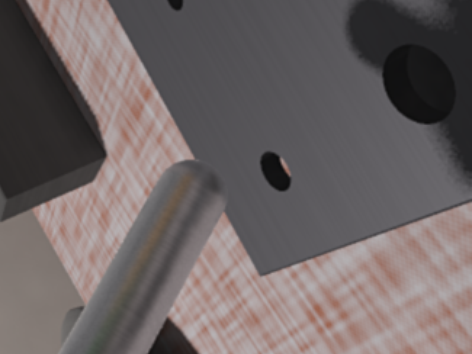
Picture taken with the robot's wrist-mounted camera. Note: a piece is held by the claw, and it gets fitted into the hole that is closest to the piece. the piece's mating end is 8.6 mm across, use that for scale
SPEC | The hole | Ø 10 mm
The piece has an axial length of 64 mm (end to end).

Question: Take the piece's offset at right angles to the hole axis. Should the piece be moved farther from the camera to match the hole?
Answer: No

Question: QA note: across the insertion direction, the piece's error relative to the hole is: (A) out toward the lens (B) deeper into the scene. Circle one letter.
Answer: B

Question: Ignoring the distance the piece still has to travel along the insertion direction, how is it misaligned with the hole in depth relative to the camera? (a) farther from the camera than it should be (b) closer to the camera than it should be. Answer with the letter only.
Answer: a

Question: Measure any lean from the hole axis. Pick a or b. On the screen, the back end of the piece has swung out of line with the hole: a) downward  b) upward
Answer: a

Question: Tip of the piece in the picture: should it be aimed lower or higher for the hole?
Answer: lower
